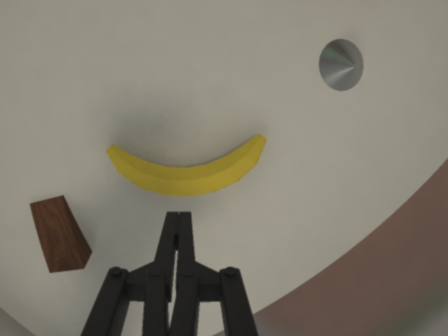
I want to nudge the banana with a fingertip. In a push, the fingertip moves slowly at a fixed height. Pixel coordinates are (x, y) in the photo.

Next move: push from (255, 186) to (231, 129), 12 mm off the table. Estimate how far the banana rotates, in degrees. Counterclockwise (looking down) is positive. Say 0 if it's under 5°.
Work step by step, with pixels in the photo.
In the photo, it goes mostly up.
The center of mass is at (187, 173).
The push's line passes right of the center of mass.
Pushing up, right of the center of mass, turns it counterclockwise.
Answer: 34
